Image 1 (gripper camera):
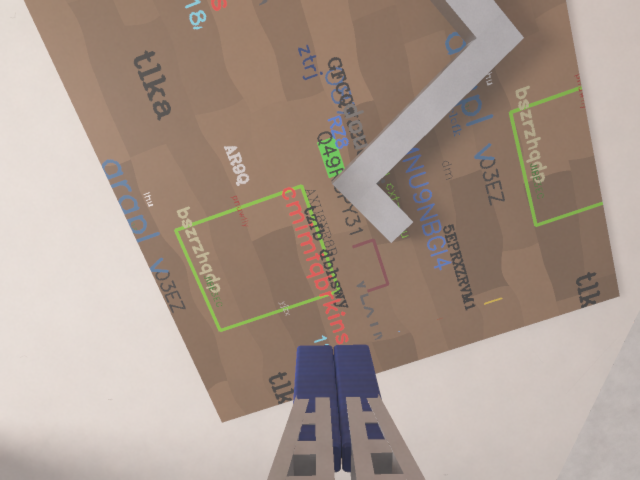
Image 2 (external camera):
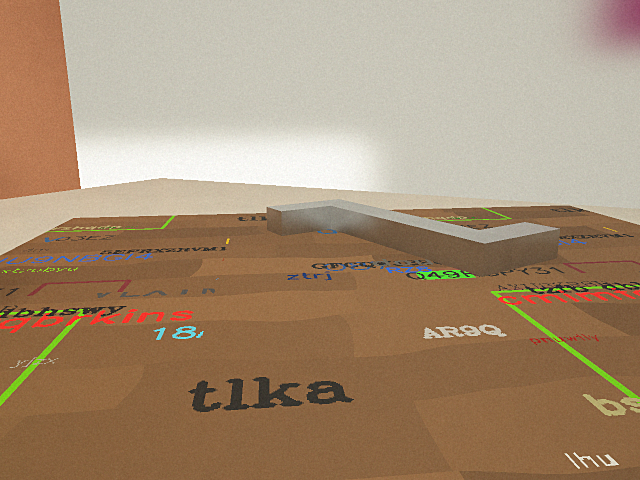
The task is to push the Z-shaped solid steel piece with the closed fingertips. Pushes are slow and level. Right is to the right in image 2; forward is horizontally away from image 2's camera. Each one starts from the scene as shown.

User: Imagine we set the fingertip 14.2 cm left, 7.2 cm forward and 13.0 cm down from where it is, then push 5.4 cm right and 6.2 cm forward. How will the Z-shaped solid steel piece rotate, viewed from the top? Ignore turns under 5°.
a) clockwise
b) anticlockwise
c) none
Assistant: a

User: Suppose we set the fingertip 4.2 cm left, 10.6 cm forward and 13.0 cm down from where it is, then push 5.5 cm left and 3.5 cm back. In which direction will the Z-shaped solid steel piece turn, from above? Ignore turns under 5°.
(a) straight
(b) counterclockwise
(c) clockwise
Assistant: b

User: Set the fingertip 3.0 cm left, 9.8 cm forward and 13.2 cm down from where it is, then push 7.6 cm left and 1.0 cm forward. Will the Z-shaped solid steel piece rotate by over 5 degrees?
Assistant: Yes.

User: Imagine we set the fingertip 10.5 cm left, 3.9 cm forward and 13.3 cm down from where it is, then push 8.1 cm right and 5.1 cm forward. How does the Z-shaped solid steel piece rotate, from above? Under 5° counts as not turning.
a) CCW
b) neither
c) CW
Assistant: a

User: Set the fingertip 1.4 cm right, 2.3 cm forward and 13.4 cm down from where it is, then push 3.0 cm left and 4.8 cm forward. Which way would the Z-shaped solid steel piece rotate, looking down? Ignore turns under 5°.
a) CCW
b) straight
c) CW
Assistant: a

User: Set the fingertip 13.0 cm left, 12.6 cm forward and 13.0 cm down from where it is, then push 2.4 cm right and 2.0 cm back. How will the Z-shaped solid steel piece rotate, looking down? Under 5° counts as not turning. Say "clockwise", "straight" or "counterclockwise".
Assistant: straight

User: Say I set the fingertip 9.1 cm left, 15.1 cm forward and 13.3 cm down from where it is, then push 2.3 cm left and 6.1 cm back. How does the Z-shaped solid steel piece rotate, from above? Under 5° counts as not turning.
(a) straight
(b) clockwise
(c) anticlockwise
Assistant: c

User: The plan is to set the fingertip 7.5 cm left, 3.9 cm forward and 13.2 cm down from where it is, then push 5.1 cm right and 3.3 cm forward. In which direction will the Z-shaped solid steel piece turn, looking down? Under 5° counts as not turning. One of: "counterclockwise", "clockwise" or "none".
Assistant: counterclockwise

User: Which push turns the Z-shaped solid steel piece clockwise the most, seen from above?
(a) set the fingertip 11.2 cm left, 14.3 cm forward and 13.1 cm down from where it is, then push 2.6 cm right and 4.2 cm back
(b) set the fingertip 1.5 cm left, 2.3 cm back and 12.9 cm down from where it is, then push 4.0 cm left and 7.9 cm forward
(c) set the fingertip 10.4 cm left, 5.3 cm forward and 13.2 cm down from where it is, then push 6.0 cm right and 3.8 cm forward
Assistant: (c)
